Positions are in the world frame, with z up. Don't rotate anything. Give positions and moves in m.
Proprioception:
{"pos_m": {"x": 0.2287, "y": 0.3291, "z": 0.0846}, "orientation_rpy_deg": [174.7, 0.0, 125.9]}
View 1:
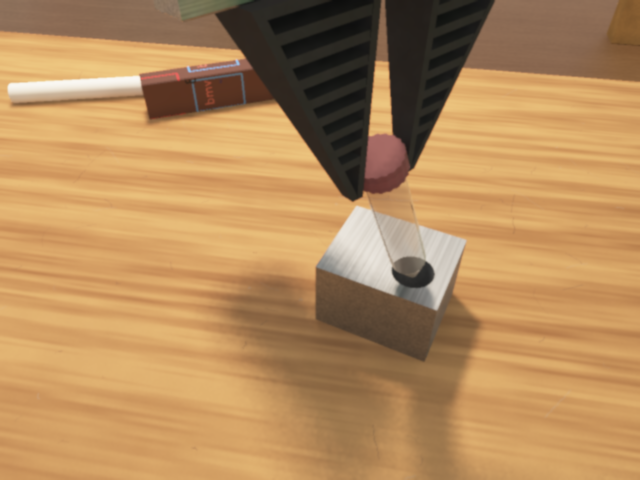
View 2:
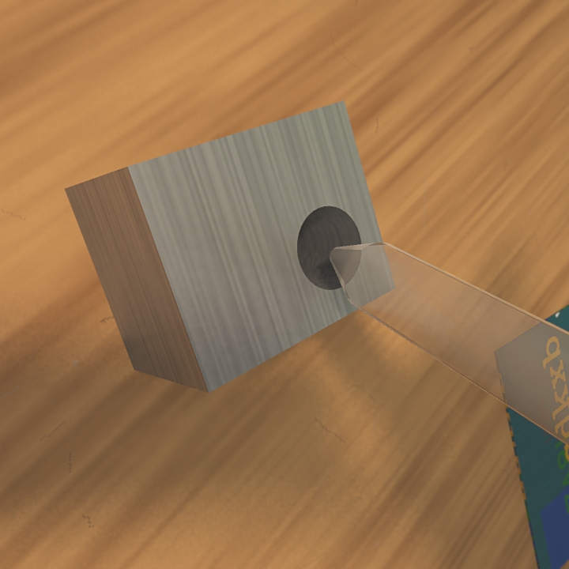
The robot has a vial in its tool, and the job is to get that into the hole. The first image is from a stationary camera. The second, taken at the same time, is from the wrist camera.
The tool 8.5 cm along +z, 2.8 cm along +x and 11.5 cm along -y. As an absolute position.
{"x": 0.2567, "y": 0.2141, "z": 0.1696}
